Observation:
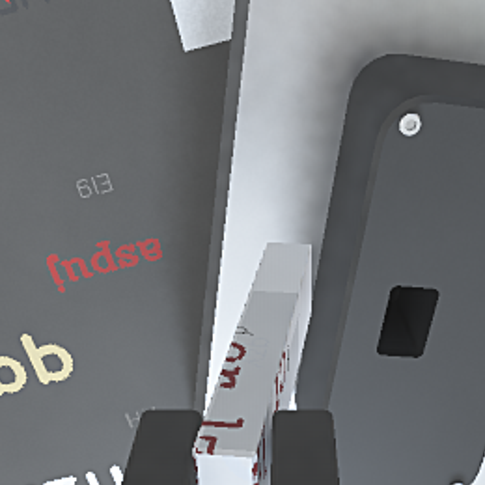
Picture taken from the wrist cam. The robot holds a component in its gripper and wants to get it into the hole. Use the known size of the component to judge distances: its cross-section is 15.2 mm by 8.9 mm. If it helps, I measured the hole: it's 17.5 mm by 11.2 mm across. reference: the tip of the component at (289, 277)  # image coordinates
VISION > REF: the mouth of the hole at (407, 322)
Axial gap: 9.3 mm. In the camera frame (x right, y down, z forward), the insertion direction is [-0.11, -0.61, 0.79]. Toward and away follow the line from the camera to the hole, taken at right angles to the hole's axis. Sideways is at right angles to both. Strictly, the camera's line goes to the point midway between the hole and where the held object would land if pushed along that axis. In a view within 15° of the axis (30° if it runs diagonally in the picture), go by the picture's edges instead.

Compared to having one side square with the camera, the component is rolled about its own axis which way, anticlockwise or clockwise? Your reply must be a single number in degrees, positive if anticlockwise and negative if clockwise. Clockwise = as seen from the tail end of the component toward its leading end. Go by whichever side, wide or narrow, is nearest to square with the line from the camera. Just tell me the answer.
15
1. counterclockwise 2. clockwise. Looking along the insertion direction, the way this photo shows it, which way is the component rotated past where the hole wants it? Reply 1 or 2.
1
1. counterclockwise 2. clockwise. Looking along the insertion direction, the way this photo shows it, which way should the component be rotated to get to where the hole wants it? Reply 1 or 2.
2
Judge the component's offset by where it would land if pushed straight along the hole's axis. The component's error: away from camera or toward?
Toward the camera.
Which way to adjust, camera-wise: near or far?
Far.
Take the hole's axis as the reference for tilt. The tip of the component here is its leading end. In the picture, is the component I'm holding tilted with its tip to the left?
No
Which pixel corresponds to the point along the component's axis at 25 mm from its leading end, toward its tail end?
(271, 340)
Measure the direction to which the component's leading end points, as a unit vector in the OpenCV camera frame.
[0.13, -0.61, 0.78]
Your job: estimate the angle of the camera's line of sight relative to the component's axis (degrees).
27 deg
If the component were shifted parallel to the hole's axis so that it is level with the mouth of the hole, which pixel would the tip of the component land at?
(284, 257)
